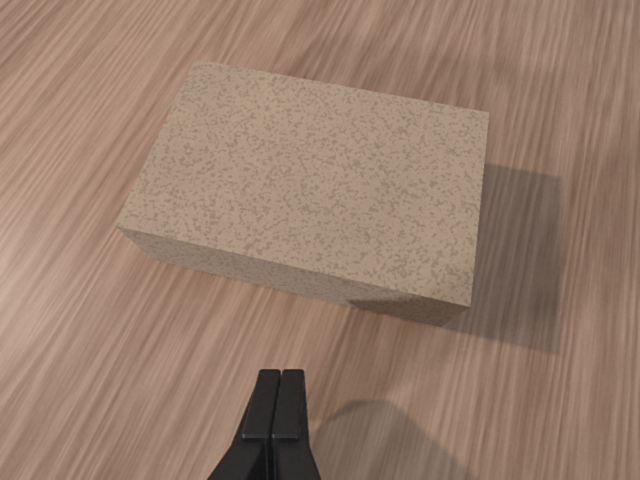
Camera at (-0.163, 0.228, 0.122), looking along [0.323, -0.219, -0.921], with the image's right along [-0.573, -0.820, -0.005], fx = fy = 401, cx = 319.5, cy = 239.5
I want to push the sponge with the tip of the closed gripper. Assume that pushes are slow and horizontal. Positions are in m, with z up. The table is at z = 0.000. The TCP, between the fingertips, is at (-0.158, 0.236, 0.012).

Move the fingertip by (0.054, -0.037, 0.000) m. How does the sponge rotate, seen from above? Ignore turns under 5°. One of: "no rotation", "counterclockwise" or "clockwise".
clockwise

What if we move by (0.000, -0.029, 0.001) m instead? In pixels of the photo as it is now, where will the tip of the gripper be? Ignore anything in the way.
(374, 342)

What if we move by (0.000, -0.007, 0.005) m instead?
(306, 392)
